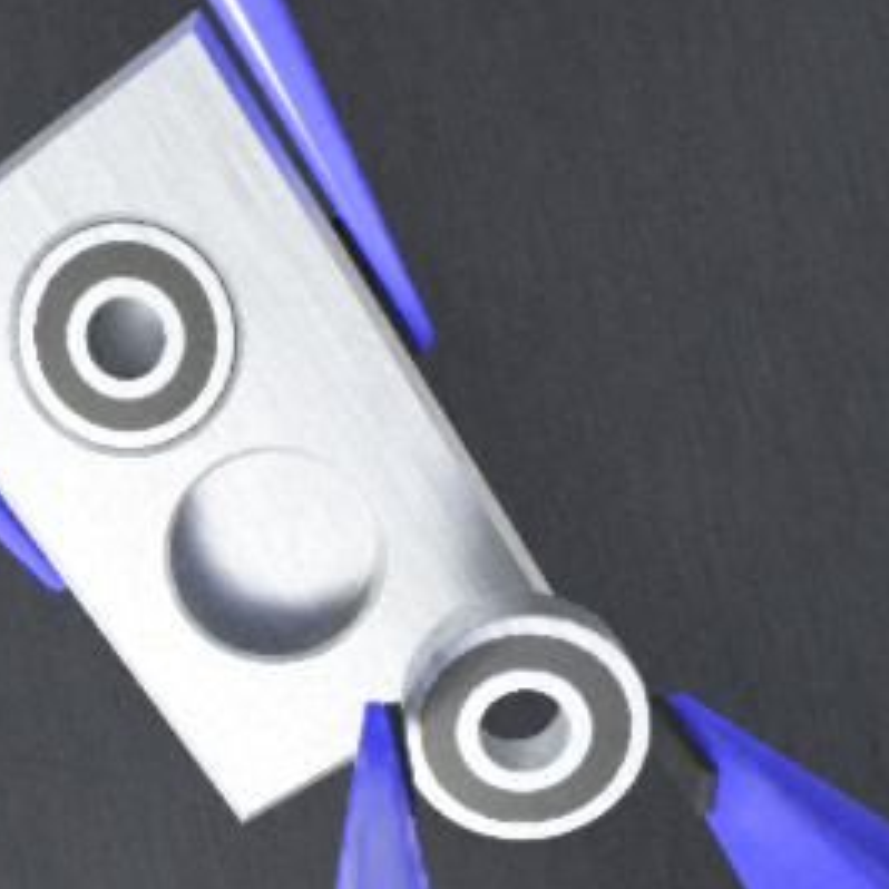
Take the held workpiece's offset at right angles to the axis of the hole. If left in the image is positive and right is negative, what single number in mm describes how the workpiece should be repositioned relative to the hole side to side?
+27.1 mm

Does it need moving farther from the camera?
No.

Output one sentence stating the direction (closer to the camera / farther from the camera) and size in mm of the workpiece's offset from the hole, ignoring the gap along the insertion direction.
The workpiece is 20.6 mm farther from the camera.
